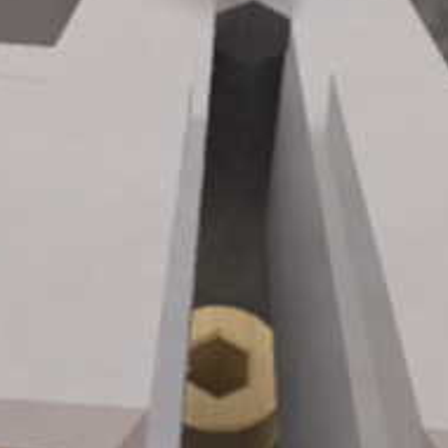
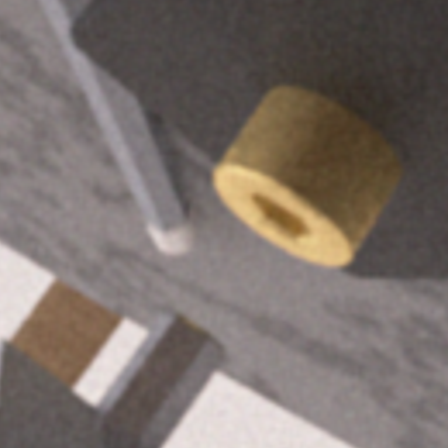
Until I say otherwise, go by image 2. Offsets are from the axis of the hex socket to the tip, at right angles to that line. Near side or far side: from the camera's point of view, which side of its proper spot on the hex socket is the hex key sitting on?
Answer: Far side
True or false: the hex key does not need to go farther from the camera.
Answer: True
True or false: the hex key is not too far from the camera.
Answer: False
